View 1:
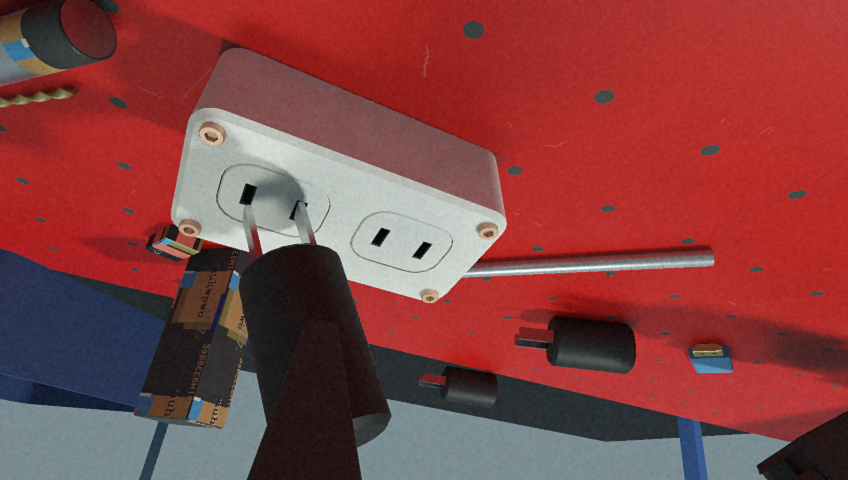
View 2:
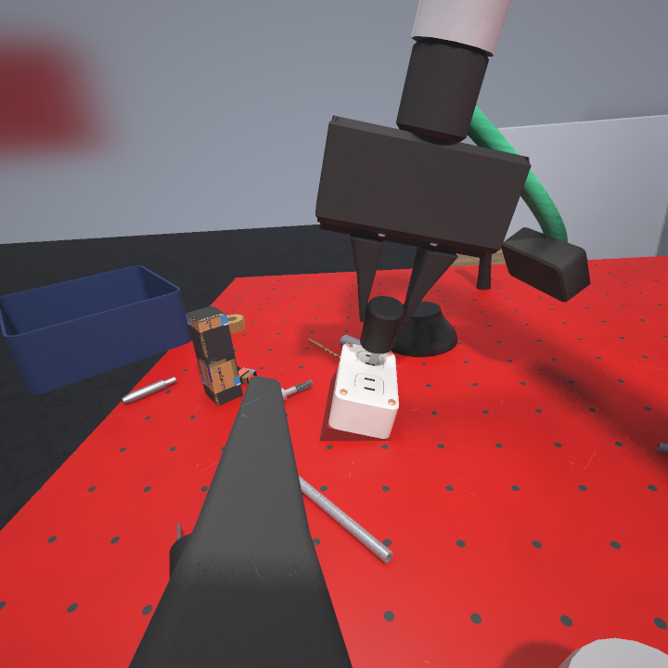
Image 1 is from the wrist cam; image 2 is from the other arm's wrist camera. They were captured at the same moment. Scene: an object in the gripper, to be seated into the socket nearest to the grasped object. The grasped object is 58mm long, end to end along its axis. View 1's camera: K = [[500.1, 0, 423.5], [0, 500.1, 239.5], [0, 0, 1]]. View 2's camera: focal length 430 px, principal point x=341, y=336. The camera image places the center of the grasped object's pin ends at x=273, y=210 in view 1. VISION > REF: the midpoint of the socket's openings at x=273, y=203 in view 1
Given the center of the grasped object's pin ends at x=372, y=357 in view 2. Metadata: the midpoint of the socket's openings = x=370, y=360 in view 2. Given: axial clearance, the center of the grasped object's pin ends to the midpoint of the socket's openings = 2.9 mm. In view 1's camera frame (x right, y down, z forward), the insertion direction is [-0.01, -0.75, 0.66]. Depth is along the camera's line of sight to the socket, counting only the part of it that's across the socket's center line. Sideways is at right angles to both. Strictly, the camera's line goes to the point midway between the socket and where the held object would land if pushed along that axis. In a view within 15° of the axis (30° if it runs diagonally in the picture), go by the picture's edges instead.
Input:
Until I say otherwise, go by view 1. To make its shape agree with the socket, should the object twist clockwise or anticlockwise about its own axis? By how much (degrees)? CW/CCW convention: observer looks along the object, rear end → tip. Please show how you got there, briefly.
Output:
Across its tip, its midline runs from x=243, y=212 to x=301, y=208
Matched to the socket, that would run from x=243, y=210 to x=300, y=210
So it's rolled about 7° anticlockwise
Answer: Clockwise, 7°
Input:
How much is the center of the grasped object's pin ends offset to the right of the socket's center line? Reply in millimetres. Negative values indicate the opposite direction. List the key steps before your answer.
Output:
Tip at x=273, y=210, socket at x=273, y=203
Gap along the axis ≈ 2.9 mm
Pushed straight in, it lands at x=275, y=201
Its miss has a component of 1.1 px to the right
Scale that way ≈ 4.17 px/mm
Offset = 1.1 / 4.17 = 0.3 mm
Answer: +0.3
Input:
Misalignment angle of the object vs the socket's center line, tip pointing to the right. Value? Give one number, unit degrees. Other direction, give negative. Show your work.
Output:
Tip at x=273, y=210
30 mm back along its center line: x=302, y=318
If it were straight, that would be at x=246, y=313
The difference has a component of 56.1 px to the right
At about 4.84 px/mm, that's 56.1 / 4.84 = 11.6 mm
Its rear end leans asin(11.6 / 30) = 23° that way, so its tip points to the left
Answer: -23
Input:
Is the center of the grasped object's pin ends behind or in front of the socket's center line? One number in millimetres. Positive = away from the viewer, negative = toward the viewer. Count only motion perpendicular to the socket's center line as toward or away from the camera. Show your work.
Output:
View 1: tip at x=273, y=210, socket at x=273, y=203
View 2: tip at x=372, y=357, socket at x=370, y=360
Let g be the gap along the axis, d the offset away from view 1's camera, and s the offset to the right in view 1
s ≈ 0.3 mm
In view 1 it looks 1.7 mm out along the axis: 0.73 g + 0.69 d = 1.7
In view 2 it looks 0.7 mm across the axis (right is positive): -0.98 d + 0.19 s = 0.7
Solving: g = 2.9 mm, d = -0.7 mm
Answer: -0.7
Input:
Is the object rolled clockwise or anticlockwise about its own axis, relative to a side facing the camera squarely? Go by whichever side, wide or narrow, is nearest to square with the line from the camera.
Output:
Clockwise
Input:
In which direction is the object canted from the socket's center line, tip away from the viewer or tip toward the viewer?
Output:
Toward
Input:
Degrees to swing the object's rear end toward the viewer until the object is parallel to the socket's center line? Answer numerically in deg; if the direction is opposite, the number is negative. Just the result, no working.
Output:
+4
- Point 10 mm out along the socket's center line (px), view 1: x=265, y=232
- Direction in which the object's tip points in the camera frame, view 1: [-0.35, -0.82, 0.45]
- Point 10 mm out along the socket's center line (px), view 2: x=373, y=349
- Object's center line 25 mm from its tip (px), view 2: x=378, y=336
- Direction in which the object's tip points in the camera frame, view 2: [-0.12, 0.64, 0.76]
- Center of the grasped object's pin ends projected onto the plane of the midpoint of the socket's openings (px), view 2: x=371, y=360
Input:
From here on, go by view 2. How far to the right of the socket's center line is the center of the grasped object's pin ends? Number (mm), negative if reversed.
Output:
+0.7
